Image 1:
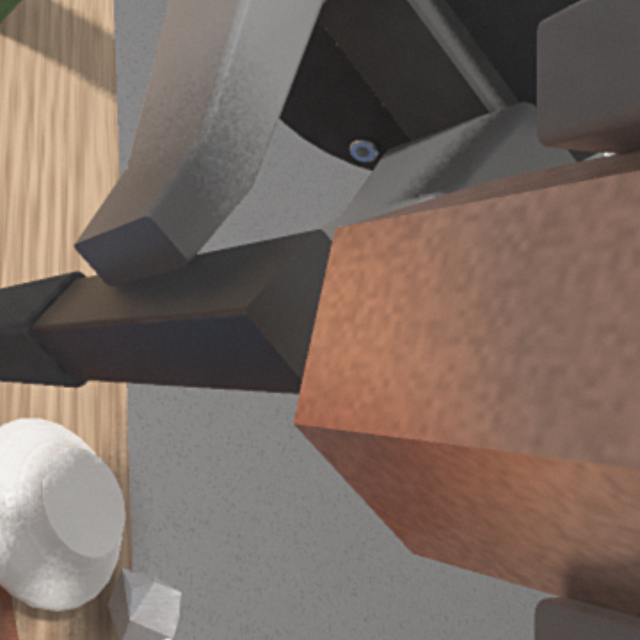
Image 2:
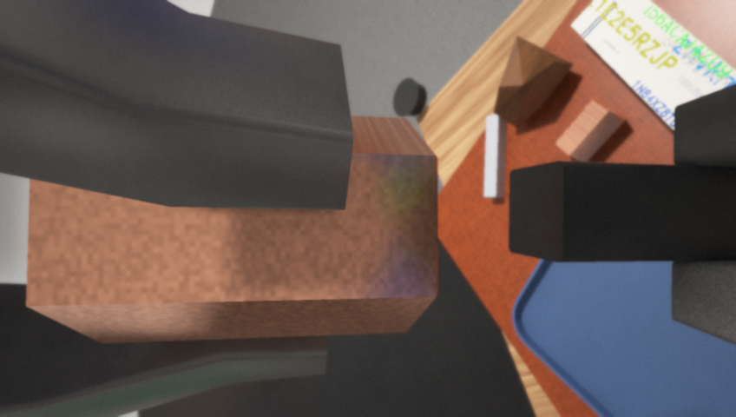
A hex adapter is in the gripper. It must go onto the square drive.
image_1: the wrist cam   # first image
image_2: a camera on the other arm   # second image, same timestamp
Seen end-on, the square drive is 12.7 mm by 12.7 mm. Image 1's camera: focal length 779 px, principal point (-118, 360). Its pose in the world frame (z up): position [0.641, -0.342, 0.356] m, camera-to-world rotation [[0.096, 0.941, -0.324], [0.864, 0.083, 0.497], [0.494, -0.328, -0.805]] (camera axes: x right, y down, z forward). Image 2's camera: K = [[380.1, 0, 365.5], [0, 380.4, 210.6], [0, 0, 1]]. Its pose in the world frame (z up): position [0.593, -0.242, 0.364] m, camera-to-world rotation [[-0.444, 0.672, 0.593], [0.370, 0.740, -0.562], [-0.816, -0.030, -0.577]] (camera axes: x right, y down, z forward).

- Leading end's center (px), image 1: (448, 365)
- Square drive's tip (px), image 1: (318, 312)
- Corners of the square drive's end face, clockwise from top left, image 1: (319, 225), (390, 313), (318, 399), (243, 311)
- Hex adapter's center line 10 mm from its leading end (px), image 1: (582, 368)
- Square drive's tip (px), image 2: (532, 211)
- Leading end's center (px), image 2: (408, 224)
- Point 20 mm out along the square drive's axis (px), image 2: (392, 209)
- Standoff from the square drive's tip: 16.3 mm
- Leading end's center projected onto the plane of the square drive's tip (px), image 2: (512, 225)
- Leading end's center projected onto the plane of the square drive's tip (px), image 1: (299, 363)
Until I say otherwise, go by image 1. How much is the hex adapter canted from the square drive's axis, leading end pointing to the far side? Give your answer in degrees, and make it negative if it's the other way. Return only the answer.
0.5
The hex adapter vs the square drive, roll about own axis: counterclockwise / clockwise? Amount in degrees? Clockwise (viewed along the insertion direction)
28.3° clockwise
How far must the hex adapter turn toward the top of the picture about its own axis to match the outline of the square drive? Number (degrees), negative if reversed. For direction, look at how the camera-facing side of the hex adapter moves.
-28.3
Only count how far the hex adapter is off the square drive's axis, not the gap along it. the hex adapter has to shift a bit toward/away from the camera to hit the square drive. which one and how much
away, 2.4 mm
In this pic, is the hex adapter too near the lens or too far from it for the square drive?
Too near
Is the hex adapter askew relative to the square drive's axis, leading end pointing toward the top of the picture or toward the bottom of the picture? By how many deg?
0.6° up
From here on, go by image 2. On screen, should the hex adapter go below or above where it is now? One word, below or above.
above
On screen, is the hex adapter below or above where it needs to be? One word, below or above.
below
